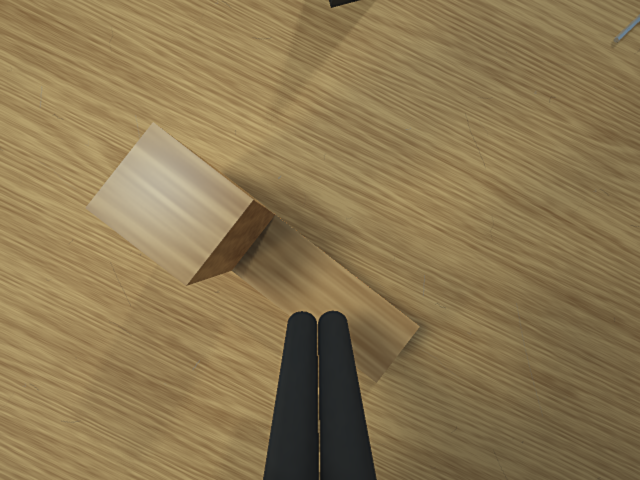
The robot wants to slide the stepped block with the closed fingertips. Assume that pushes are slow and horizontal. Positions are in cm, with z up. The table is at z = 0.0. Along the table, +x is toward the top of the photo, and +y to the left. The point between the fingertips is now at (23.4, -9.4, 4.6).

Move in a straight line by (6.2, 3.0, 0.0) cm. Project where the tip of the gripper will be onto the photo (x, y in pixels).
(246, 184)

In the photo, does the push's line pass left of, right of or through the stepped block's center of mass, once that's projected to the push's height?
Right of it

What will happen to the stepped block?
It slides, and turns counterclockwise by about 10° (seen from above).
